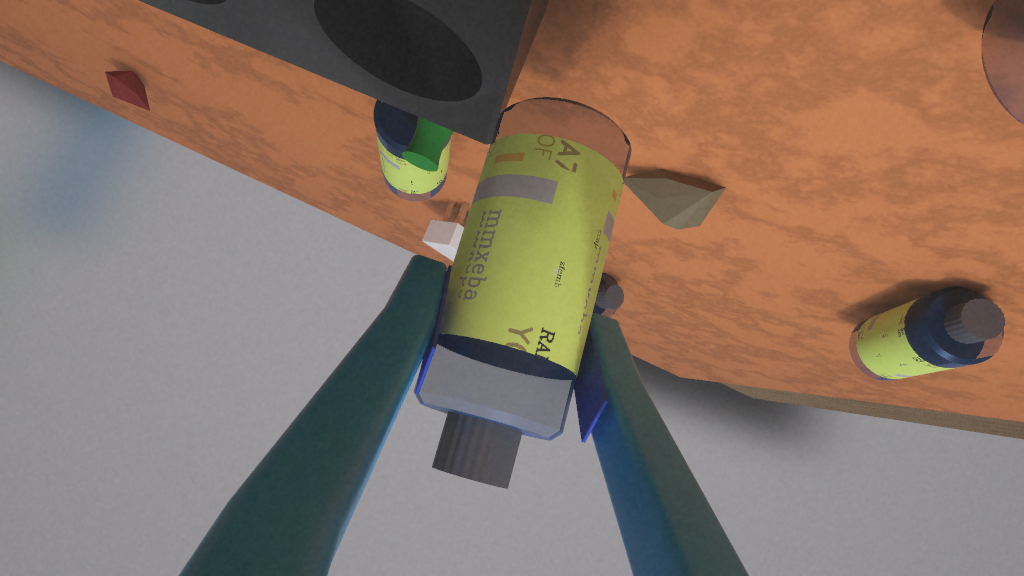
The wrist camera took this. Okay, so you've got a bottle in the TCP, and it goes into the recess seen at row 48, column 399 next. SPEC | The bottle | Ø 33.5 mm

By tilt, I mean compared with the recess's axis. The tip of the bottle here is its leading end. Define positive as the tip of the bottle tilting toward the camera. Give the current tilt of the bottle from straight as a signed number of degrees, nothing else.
-4

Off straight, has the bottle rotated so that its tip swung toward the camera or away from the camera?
Away from the camera

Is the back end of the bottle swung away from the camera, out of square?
No

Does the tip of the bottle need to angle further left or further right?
Further right

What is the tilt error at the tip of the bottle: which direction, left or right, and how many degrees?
Left, 4°

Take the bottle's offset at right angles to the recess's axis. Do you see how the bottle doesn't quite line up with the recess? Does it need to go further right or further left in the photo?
It needs to go further left.

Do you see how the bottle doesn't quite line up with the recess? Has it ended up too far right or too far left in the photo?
It's ended up too far right.

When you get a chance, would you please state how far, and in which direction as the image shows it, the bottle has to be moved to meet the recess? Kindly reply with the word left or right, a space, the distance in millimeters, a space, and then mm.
left 44.5 mm
